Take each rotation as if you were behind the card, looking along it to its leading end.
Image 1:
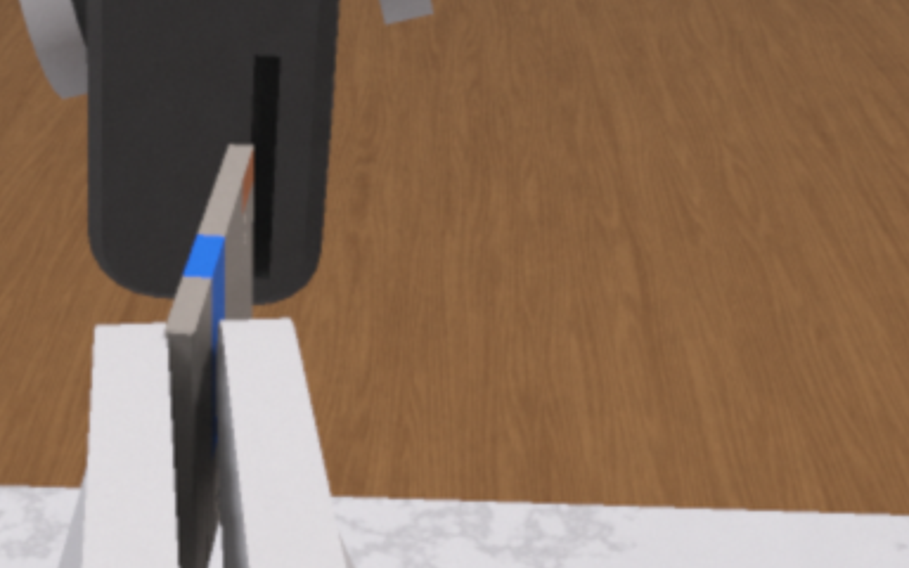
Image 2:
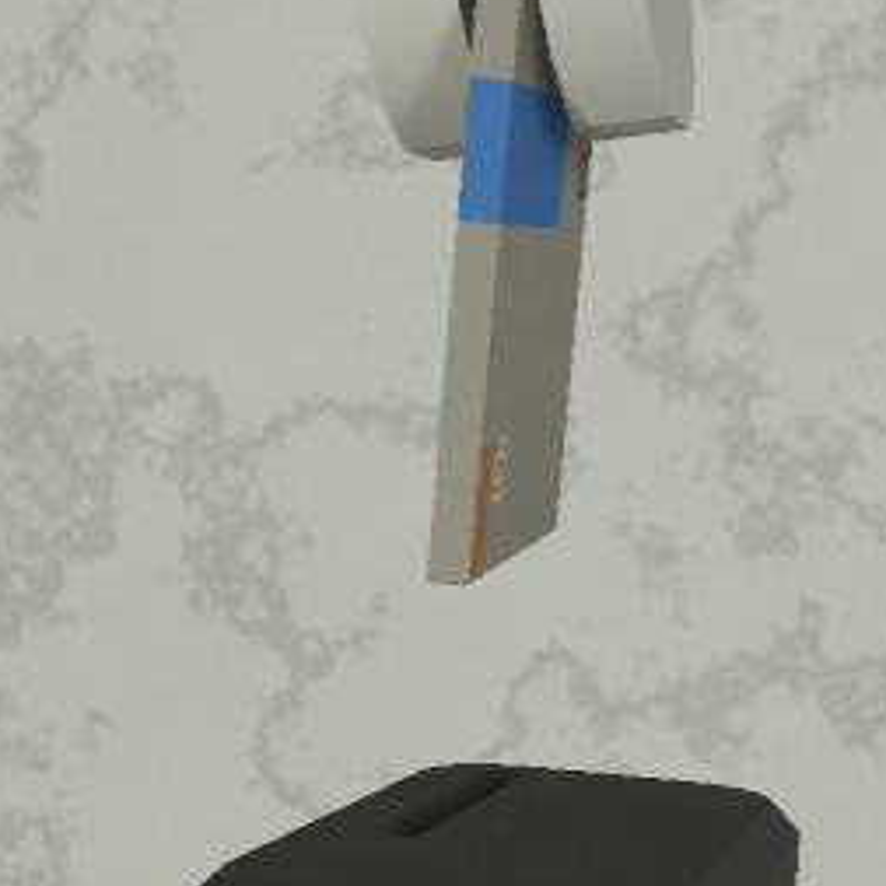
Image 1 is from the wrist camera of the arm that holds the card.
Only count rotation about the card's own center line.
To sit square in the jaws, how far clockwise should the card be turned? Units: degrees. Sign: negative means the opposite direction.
-1
